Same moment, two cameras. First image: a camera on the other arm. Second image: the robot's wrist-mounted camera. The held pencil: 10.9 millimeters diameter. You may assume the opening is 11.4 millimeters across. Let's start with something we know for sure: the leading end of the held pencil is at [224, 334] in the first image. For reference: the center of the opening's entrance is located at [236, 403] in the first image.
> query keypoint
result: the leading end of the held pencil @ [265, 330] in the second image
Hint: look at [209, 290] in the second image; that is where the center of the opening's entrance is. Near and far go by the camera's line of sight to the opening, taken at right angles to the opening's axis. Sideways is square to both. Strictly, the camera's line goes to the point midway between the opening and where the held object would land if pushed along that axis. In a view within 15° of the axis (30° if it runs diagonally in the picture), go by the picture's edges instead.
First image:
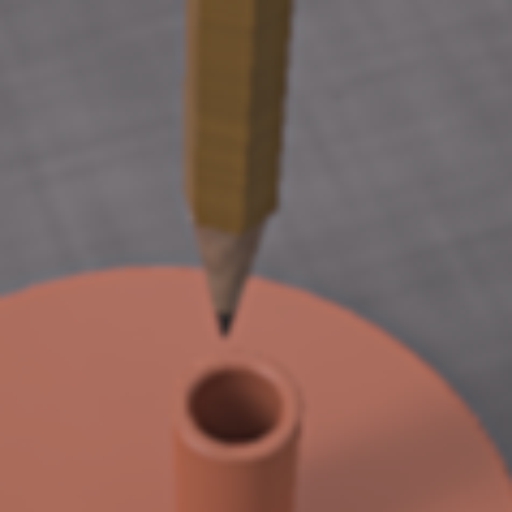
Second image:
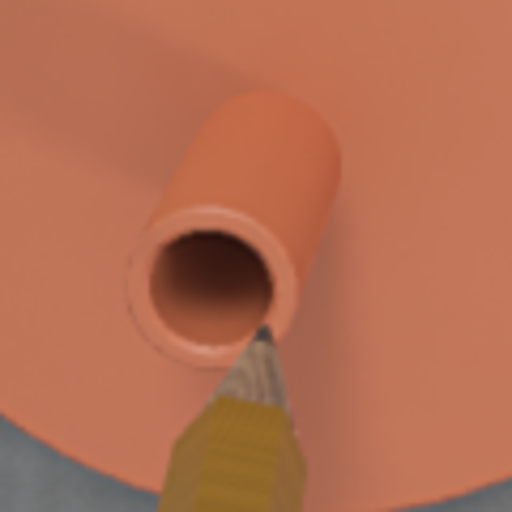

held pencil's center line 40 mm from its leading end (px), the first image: [235, 77]
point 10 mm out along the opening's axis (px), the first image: [237, 355]
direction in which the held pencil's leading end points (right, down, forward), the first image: [0.05, 0.58, 0.81]
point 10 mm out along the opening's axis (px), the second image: [190, 333]
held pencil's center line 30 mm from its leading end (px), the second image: [232, 500]
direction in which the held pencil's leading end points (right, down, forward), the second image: [0.02, -0.29, 0.96]
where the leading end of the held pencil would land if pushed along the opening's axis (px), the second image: [275, 304]
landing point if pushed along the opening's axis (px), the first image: [223, 363]
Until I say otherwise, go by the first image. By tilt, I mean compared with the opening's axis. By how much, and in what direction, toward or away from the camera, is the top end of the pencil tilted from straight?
4° away from the camera
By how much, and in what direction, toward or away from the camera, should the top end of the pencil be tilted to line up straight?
4° toward the camera
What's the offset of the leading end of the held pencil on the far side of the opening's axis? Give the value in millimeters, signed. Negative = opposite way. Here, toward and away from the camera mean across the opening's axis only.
5.9
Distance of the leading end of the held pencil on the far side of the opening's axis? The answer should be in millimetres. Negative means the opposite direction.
5.9
